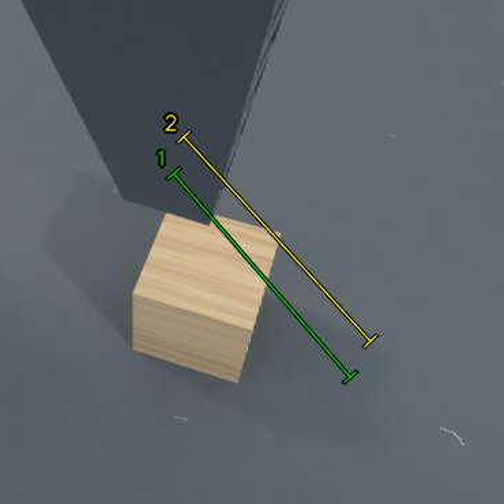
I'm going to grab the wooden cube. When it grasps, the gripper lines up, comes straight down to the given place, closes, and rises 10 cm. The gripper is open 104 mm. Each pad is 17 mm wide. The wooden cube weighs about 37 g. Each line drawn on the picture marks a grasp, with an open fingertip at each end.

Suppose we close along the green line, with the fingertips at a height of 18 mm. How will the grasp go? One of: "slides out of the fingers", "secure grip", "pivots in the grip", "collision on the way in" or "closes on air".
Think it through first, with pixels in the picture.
Open fingertips: (173, 173) and (350, 377)
Way in: clear.
The fingers overlap it by 22 mm from their tips.
They meet a corner or a slope.
That's too steep for friction to hold.
Answer: slides out of the fingers
